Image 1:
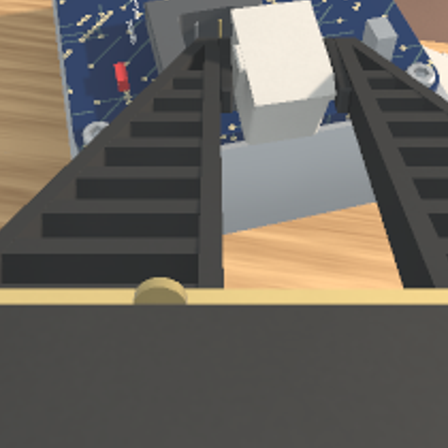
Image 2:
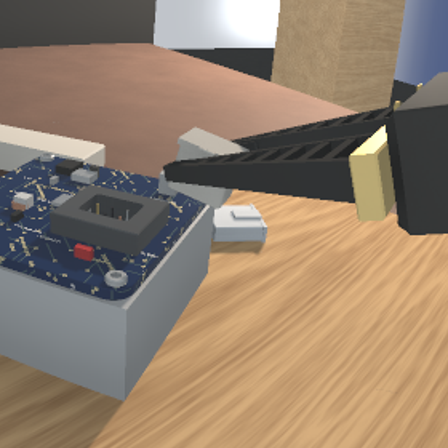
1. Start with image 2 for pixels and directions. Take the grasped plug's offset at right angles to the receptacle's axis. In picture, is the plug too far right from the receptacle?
Yes
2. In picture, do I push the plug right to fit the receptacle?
No
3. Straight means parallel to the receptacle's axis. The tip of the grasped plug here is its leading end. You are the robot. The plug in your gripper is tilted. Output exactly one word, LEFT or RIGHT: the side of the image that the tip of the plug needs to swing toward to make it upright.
RIGHT
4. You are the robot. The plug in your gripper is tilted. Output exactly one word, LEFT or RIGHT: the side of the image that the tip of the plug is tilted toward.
LEFT
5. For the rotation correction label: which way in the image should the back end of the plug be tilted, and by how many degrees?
Left, 11°
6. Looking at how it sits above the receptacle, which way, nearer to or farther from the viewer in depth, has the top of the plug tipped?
Toward the viewer
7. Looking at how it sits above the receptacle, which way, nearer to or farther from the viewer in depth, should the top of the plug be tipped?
Away from the viewer
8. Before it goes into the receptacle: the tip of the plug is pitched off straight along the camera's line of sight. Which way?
Away from the lens
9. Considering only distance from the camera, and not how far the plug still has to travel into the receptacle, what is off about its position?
It is too close to the camera
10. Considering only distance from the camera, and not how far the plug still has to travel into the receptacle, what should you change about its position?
Move it farther from the camera
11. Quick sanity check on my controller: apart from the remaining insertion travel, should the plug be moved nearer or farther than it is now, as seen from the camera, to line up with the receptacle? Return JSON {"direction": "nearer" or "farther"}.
{"direction": "farther"}
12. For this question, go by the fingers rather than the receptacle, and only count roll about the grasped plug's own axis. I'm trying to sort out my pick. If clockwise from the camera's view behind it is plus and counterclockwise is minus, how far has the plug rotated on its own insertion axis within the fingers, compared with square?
-11°
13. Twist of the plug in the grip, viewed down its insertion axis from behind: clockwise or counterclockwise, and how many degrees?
Counterclockwise 11°
